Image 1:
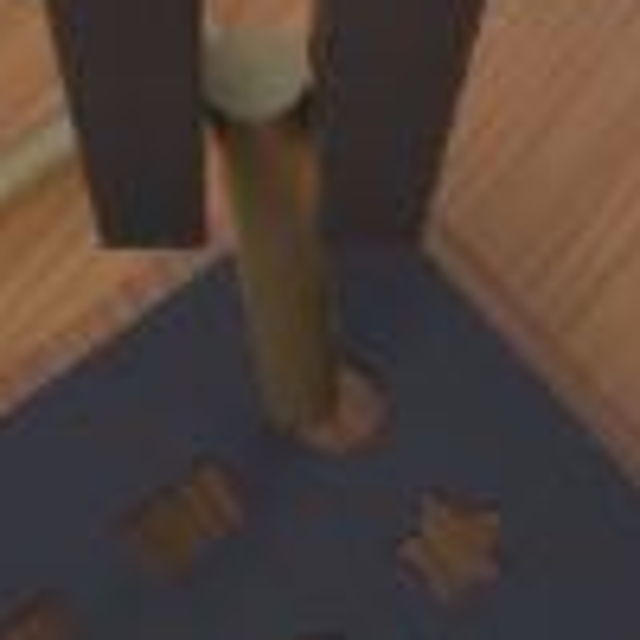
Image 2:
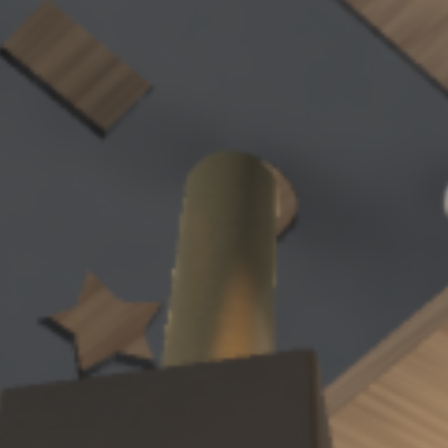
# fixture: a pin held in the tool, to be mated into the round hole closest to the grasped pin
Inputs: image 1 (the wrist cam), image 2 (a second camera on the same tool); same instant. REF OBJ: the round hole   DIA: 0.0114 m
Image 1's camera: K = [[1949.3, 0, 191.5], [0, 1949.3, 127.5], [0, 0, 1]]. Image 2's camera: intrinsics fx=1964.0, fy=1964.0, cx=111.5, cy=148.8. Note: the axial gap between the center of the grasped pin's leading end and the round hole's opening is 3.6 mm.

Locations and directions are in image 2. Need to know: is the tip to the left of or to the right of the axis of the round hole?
Left

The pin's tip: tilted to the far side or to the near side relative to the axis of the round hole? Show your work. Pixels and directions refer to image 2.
If it were straight, the pin would be seen about 30° from end-on
It's seen about 24° from end-on
Its back end leans 30 - 24 = 6° to the near side, so its tip points to the far side
=> Far side

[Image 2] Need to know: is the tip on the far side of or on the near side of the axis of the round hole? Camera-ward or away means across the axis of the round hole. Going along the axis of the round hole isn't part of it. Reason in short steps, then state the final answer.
Image 2: tip at (231, 193), round hole at (240, 207)
Image 1: tip at (303, 394), round hole at (333, 404)
Let g be the gap along the axis, d the offset away from image 2's camera, and s the offset to the right in image 2
s ≈ -1.1 mm
In image 2 it looks -1.2 mm out along the axis: 0.51 g + 0.86 d = -1.2
In image 1 it looks -3.7 mm across the axis (right is positive): 0.99 d + 0.15 s = -3.7
Solving: g = 3.7 mm, d = -3.6 mm
=> Near side

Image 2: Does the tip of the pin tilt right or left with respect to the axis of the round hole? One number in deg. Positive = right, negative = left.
-2
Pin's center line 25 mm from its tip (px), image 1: (288, 299)
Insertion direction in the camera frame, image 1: [0.02, 0.47, 0.88]
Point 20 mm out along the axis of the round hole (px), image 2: (224, 315)
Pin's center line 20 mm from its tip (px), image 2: (223, 284)
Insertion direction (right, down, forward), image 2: [0.13, -0.48, 0.87]
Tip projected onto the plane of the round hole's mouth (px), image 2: (234, 175)
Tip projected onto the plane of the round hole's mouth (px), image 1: (302, 404)
